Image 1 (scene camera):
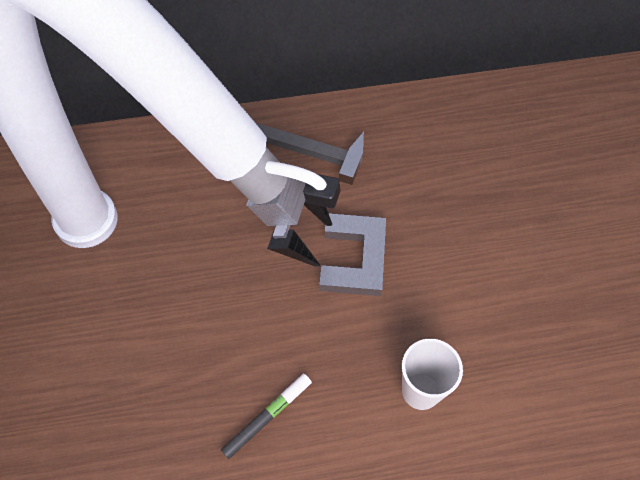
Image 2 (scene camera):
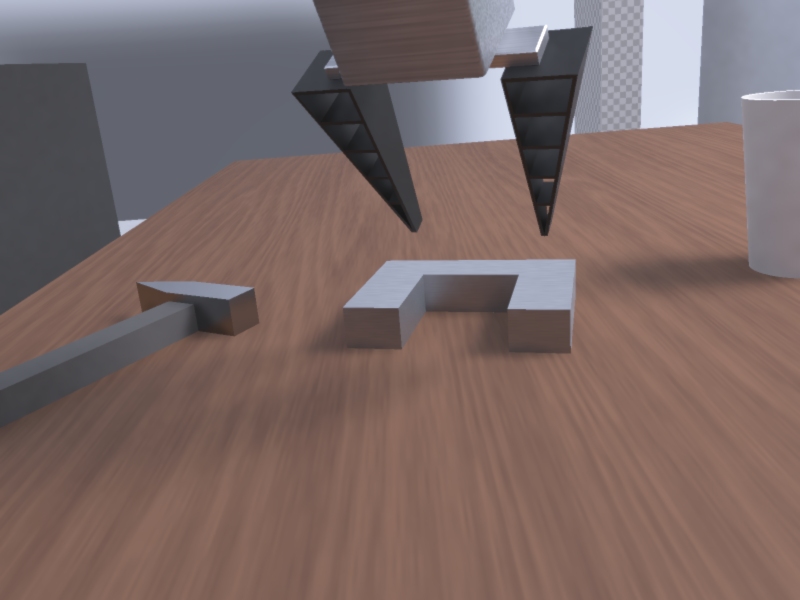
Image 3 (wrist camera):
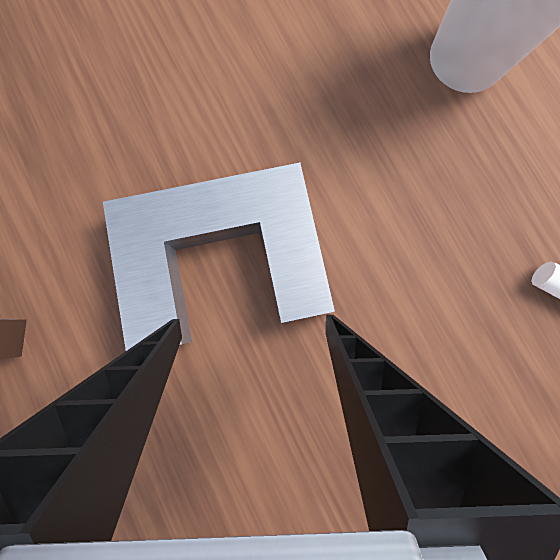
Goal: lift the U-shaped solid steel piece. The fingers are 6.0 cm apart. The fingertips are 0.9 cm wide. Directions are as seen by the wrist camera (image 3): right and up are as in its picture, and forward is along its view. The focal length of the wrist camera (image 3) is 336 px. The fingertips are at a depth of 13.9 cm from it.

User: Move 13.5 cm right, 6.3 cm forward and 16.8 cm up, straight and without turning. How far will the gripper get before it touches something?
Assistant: About 18.4 cm

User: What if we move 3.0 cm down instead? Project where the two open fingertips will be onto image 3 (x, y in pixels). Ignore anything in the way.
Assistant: (180, 400) and (325, 395)

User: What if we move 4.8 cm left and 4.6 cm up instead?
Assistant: (64, 217) and (209, 213)

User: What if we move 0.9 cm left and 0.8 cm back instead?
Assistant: (150, 331) and (304, 326)

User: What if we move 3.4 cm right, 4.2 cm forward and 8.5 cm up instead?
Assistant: (266, 159) and (377, 157)
